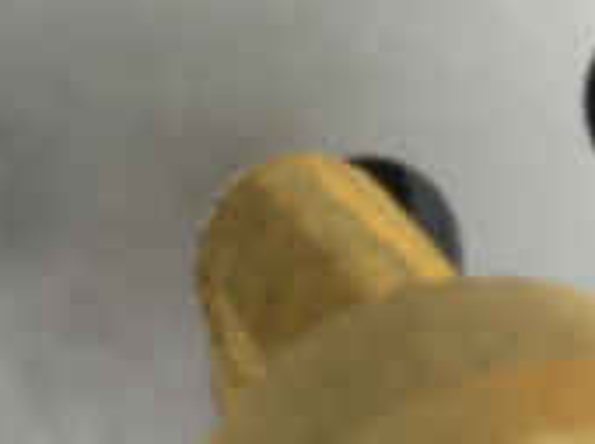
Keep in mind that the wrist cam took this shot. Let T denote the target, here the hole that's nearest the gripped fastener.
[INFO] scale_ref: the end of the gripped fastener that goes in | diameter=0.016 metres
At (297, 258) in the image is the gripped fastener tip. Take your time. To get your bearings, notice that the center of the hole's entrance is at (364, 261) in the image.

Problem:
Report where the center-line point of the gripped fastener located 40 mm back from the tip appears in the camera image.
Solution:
(375, 421)
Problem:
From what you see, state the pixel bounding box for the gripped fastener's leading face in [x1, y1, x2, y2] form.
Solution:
[201, 158, 392, 360]
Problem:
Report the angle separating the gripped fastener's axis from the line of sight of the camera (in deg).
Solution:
13 degrees
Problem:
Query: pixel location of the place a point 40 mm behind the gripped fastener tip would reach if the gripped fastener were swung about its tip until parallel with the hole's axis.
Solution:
(375, 421)
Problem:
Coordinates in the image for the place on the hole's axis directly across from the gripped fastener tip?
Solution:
(395, 308)
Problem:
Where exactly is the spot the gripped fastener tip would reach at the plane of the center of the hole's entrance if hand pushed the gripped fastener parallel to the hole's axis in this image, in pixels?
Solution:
(278, 217)
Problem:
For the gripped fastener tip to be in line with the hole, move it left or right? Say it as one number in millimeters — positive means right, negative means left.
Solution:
7
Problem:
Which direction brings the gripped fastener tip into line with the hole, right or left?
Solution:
right
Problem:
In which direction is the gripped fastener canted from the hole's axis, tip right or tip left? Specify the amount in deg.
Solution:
0 degrees
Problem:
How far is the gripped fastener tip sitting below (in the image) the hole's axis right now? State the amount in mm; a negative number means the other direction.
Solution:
-4
